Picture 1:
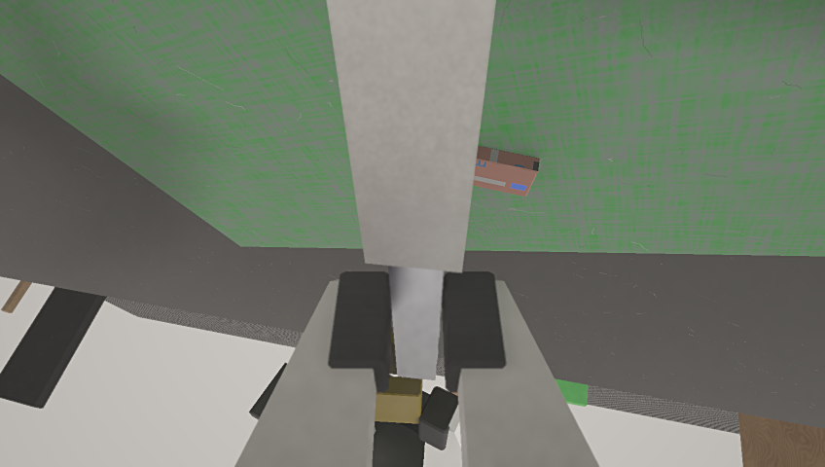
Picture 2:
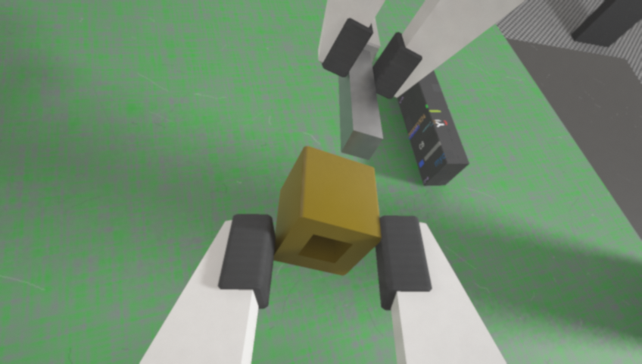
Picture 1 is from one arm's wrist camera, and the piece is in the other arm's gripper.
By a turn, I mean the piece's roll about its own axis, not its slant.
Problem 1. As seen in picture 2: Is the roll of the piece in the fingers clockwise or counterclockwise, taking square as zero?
Clockwise

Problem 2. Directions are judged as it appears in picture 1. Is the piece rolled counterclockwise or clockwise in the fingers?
Counterclockwise
